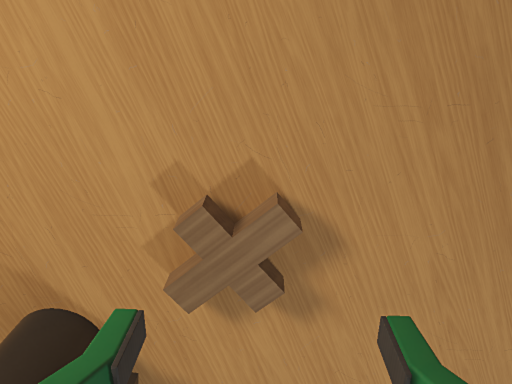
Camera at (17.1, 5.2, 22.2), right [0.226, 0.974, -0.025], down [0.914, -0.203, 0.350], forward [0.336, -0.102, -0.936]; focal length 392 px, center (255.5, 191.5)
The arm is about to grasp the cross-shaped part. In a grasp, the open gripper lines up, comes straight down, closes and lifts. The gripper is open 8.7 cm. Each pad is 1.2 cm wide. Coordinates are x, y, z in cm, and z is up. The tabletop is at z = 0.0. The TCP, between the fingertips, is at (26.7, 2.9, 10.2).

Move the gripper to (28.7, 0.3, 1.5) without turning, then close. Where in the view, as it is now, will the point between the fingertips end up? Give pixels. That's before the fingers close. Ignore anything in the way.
(229, 262)

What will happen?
It's held firmly, and lifts cleanly.

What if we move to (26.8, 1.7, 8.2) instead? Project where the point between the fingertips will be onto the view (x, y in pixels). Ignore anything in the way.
(235, 299)

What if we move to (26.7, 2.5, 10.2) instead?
(250, 327)

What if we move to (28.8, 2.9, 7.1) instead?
(272, 318)
